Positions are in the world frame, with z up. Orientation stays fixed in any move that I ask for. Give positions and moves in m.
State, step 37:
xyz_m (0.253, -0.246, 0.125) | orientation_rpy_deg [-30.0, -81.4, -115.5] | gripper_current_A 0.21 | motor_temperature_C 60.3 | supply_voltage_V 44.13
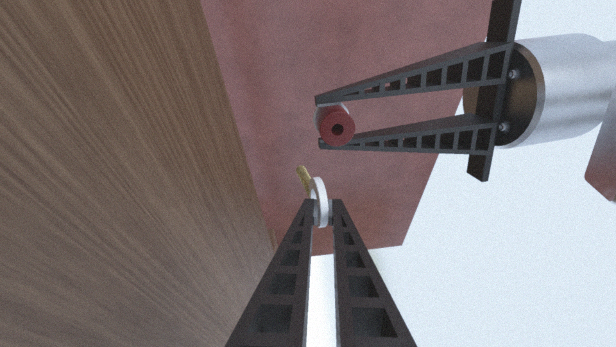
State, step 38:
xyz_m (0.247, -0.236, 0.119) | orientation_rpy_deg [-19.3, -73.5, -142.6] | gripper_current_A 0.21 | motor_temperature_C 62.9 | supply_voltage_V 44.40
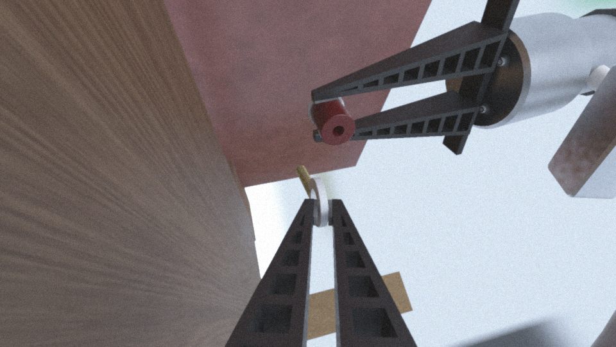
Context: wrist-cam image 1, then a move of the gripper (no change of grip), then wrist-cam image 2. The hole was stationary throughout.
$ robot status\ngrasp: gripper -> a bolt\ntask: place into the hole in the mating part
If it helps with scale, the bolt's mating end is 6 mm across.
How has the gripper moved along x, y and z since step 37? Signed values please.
(-0.006, 0.010, -0.006)
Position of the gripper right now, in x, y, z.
(0.247, -0.236, 0.119)
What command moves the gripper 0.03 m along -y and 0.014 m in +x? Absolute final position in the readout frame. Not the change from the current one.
(0.261, -0.266, 0.119)
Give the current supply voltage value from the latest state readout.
44.40 V
